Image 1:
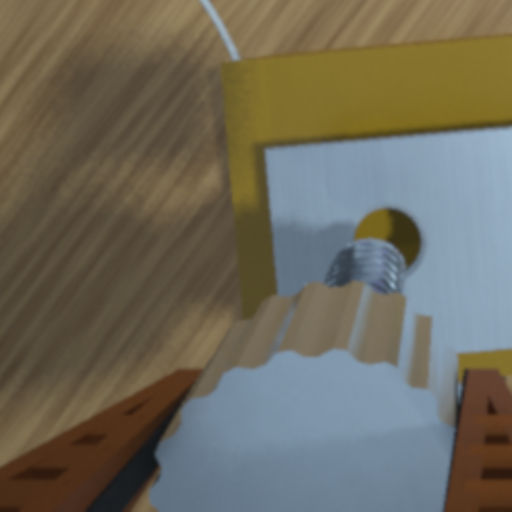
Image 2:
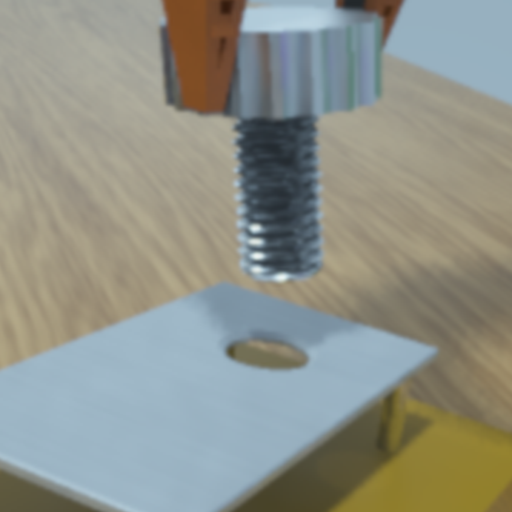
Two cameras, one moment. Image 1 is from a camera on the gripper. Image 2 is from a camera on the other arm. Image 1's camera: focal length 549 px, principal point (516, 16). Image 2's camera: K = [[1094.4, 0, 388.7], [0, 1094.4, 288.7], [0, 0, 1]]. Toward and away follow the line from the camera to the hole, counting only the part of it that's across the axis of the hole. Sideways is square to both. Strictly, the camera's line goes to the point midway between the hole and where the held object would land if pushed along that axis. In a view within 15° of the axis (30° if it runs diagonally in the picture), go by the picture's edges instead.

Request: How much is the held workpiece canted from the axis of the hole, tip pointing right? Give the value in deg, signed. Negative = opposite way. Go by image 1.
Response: -9.2
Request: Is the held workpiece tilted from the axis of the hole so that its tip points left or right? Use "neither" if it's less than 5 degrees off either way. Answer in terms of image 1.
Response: Left
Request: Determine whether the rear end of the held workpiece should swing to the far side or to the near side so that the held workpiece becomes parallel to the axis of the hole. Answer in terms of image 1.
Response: Near side
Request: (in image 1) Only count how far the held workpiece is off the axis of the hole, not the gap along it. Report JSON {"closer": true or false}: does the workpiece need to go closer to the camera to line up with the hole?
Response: {"closer": false}
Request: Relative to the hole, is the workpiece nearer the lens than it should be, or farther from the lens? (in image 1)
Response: Nearer
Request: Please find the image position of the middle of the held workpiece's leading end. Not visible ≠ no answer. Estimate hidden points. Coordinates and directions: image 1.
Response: (368, 272)
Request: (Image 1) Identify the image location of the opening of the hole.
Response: (386, 243)
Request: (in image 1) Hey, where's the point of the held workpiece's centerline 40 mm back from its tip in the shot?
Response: (322, 443)
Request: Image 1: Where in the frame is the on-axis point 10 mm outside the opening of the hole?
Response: (375, 262)
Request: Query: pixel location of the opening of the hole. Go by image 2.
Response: (268, 349)
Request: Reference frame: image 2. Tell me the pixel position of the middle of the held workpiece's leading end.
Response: (282, 269)
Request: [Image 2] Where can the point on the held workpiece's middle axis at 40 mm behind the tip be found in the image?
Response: (272, 53)
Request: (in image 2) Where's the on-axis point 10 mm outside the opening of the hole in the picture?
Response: (274, 301)
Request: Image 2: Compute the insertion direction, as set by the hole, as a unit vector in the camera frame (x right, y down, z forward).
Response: [-0.16, 0.94, 0.31]
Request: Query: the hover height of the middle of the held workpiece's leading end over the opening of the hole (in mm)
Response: 16.9 mm
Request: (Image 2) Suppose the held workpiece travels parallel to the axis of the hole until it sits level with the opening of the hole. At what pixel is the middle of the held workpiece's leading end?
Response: (271, 351)
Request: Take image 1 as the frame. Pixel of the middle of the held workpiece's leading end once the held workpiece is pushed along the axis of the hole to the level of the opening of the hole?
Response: (387, 239)
